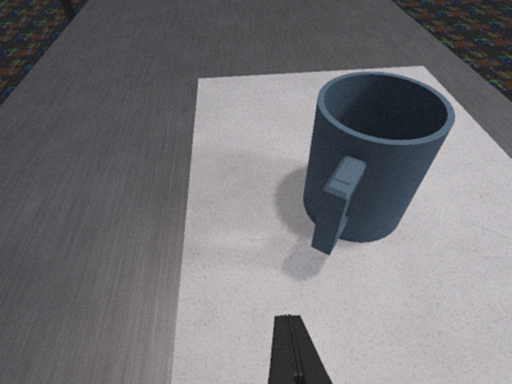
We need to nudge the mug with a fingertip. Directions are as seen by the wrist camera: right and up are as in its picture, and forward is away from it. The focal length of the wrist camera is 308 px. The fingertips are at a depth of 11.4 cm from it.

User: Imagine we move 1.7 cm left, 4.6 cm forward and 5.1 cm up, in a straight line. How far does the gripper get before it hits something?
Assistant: All the way

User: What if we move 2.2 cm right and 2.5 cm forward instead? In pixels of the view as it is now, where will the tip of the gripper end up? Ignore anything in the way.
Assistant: (329, 299)

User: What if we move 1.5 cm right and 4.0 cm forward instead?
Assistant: (308, 289)

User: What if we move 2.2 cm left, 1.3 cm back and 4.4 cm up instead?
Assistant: (223, 204)
